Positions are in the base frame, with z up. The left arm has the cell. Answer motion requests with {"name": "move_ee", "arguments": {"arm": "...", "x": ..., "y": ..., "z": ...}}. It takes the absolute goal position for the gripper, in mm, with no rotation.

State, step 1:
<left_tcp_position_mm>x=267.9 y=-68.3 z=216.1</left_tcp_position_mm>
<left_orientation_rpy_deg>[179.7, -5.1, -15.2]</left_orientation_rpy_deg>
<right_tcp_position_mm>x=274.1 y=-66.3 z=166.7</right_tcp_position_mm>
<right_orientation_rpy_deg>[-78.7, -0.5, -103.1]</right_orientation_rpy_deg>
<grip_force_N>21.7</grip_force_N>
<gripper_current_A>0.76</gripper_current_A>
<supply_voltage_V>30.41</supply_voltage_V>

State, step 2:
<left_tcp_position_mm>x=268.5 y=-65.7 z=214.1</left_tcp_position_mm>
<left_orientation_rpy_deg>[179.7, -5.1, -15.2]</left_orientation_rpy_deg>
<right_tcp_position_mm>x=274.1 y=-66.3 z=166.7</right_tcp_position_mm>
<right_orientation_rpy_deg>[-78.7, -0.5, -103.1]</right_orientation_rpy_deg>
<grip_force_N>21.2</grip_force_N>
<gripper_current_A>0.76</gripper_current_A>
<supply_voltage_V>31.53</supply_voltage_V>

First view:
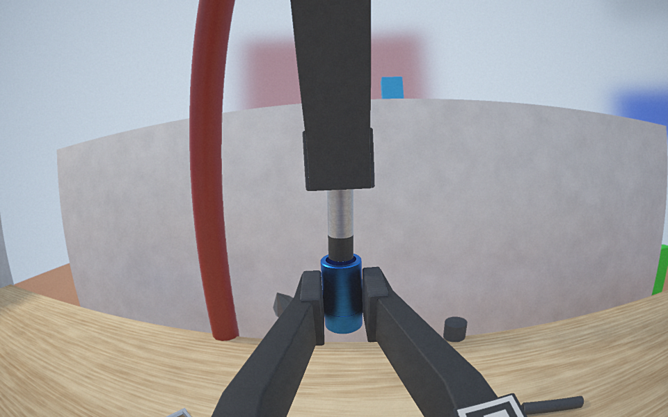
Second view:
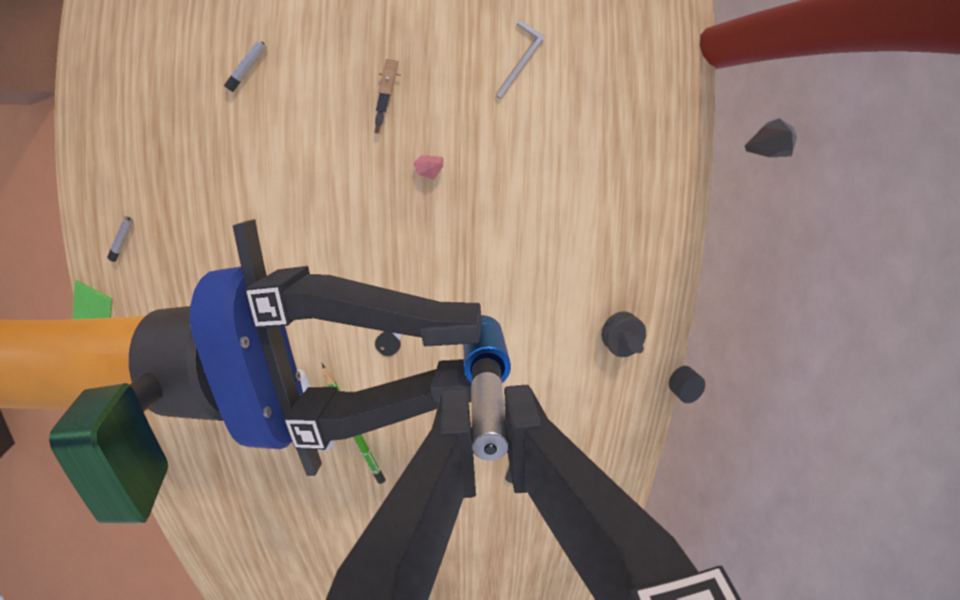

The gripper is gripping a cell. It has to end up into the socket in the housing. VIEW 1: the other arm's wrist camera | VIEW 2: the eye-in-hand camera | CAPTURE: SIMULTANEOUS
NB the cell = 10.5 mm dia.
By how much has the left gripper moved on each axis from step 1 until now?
x=0.6 y=2.6 z=-2.0
